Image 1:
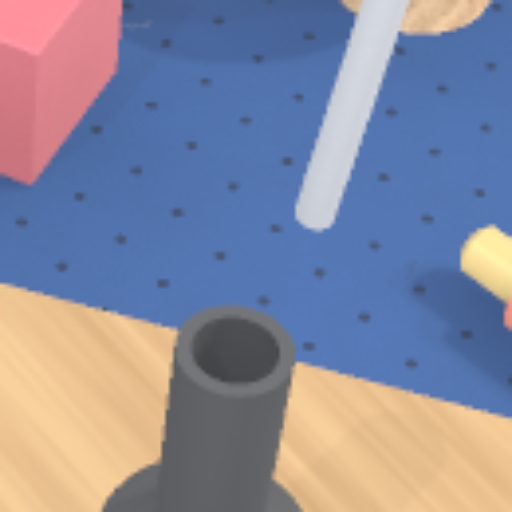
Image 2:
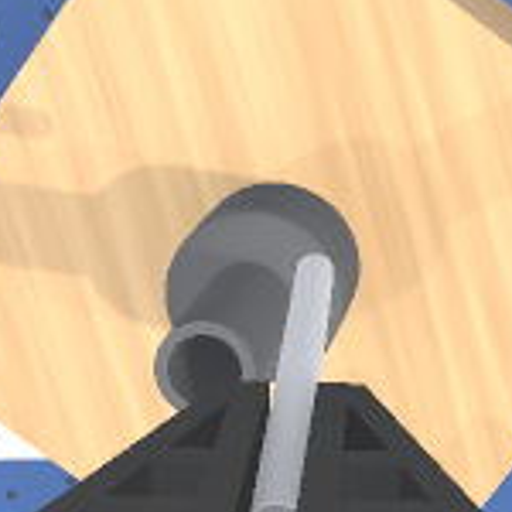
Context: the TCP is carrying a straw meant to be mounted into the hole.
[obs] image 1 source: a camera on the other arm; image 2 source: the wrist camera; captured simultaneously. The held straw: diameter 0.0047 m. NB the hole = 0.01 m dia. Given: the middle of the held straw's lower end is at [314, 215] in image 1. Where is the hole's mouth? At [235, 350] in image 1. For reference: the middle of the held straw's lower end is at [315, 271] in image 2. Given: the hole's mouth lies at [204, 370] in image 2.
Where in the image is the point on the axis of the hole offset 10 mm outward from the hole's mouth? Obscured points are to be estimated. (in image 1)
[244, 289]
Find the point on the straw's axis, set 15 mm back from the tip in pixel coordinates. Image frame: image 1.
[345, 120]
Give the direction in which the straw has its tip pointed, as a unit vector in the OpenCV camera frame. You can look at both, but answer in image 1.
[-0.20, 0.63, 0.75]
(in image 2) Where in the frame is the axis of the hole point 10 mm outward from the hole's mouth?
[188, 395]
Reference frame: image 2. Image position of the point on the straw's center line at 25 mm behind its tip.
[305, 332]
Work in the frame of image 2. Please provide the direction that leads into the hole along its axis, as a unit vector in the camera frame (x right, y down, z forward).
[0.08, -0.24, 0.97]
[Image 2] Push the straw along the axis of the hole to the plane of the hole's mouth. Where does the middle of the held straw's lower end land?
[318, 265]
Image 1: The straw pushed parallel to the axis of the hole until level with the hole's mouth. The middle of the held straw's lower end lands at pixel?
[310, 232]
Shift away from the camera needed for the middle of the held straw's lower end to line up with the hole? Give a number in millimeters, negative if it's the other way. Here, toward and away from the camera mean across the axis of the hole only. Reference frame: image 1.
-20
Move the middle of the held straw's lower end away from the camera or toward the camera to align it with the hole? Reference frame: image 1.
toward
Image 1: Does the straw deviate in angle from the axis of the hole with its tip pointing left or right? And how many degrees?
6 deg left
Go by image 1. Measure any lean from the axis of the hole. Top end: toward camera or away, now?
away
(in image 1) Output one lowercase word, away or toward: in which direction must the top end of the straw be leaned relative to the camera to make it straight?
toward
